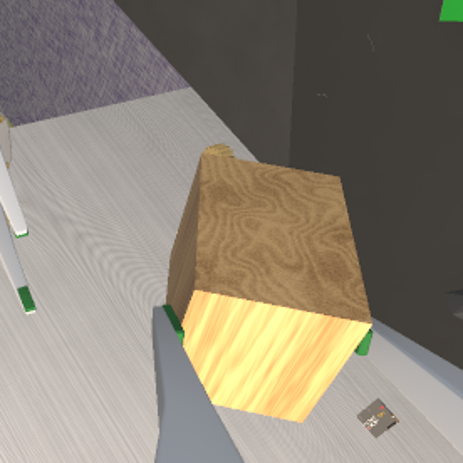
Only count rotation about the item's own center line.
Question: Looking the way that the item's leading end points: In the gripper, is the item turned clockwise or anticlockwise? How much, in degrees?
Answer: 4 degrees clockwise
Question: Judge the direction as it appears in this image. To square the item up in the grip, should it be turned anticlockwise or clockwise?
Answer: anticlockwise
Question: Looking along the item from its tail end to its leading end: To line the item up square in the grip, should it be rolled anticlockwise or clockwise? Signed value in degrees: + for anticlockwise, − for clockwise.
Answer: 4
